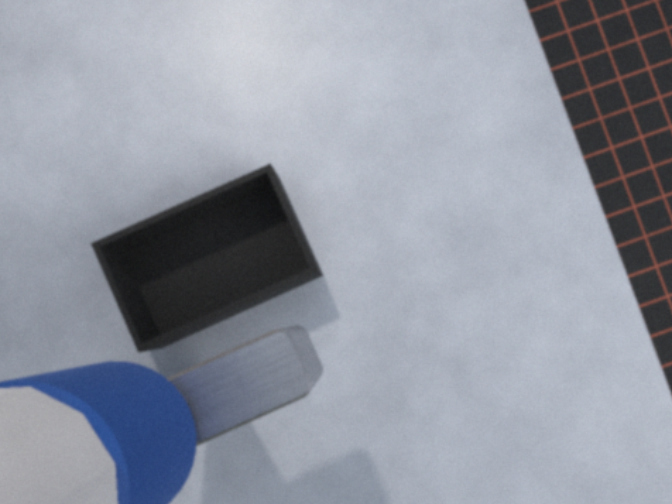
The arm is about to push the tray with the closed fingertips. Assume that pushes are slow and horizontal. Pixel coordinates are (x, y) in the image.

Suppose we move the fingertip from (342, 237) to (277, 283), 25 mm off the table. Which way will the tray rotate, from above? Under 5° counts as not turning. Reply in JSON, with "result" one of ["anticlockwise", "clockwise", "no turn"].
{"result": "clockwise"}
